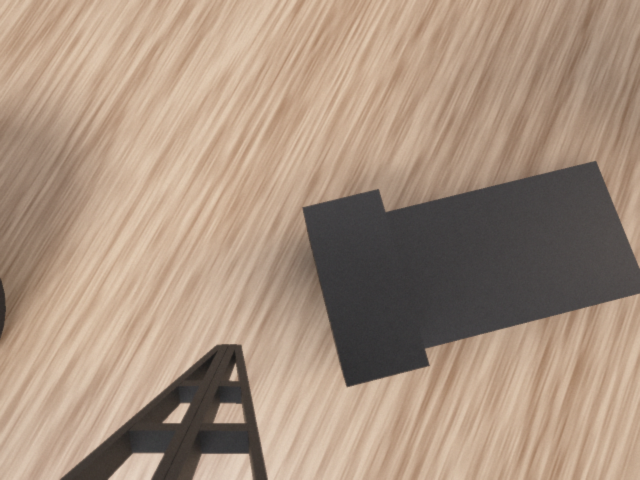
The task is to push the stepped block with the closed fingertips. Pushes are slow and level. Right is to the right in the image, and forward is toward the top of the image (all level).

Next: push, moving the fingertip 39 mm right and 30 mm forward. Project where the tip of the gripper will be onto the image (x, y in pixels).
(350, 258)

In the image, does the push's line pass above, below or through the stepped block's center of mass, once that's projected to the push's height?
Above it

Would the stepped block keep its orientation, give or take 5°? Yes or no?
No
